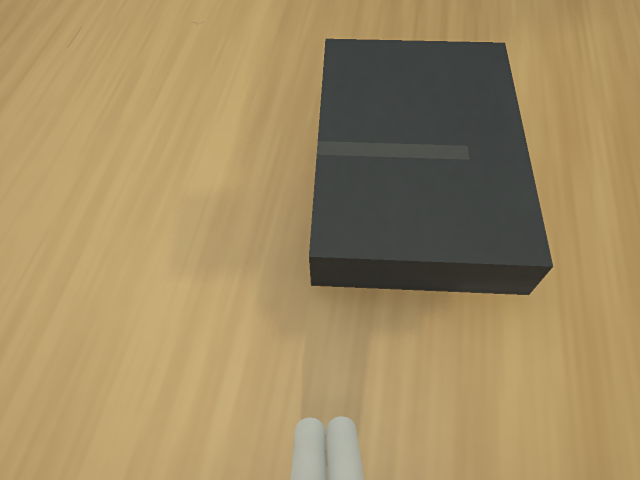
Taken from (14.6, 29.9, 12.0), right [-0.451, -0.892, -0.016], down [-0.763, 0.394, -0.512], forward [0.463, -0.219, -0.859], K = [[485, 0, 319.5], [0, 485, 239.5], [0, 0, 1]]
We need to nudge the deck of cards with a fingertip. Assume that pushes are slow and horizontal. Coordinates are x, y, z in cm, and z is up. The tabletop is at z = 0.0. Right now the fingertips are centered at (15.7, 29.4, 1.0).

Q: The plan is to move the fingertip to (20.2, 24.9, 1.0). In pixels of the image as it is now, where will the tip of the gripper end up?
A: (399, 219)

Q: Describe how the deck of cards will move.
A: It slides along with almost no turn.

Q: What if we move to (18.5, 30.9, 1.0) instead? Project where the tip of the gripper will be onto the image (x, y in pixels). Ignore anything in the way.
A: (214, 374)

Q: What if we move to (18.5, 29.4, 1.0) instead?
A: (271, 344)

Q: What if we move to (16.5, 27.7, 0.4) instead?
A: (375, 392)
